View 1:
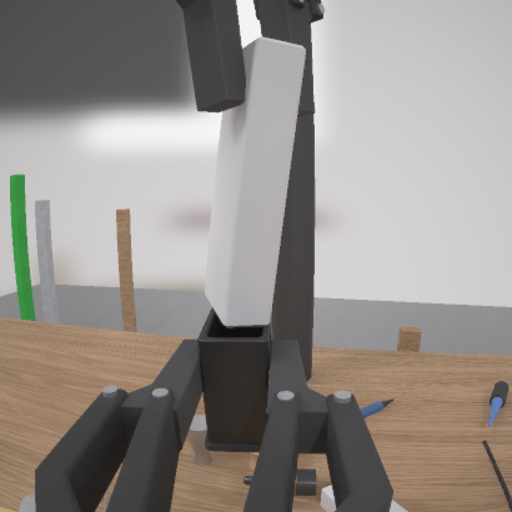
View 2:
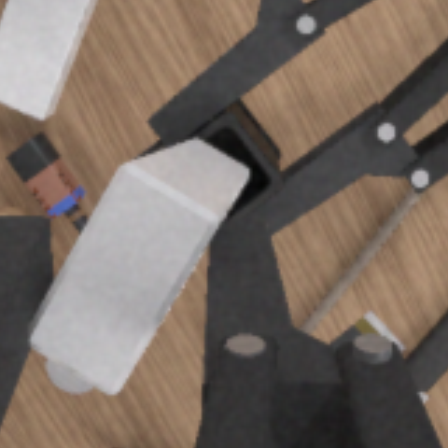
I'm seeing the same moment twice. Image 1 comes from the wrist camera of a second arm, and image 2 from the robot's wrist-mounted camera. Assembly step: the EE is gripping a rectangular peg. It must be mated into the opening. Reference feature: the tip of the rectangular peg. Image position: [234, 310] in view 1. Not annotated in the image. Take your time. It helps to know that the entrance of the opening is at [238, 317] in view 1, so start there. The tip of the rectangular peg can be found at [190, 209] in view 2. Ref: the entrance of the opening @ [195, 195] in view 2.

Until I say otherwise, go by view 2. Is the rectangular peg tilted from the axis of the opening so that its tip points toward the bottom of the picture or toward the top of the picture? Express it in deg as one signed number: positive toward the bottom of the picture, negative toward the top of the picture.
6
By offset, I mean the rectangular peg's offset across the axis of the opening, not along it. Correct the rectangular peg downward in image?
No
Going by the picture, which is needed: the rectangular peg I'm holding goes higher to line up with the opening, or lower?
higher
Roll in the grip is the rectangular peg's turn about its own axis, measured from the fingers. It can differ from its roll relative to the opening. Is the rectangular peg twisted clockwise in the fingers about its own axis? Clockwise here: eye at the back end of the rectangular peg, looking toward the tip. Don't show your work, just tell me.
Yes
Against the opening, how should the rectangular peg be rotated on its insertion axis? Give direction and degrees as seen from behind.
Clockwise 22°
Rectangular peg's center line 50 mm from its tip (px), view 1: [249, 173]
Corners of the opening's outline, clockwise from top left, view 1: [220, 301], [265, 301], [261, 337], [205, 336]
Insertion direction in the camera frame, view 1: [0.00, 0.95, 0.32]
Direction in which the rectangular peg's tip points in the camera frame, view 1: [-0.13, 0.94, 0.33]
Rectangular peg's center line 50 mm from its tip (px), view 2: [160, 239]
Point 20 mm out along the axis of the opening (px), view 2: [192, 213]
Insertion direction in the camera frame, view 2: [-0.02, -0.11, 0.99]
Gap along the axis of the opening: 1.8 mm
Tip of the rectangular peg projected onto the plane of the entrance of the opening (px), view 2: [190, 207]
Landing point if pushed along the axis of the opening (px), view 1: [234, 314]
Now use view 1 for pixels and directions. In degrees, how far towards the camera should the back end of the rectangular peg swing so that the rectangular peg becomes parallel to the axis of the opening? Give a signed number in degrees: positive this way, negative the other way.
-1
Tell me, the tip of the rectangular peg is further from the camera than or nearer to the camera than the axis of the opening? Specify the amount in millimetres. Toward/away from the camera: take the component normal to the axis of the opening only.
Further, 3.2 mm
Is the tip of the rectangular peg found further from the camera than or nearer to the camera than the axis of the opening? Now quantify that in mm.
Further, 3.2 mm
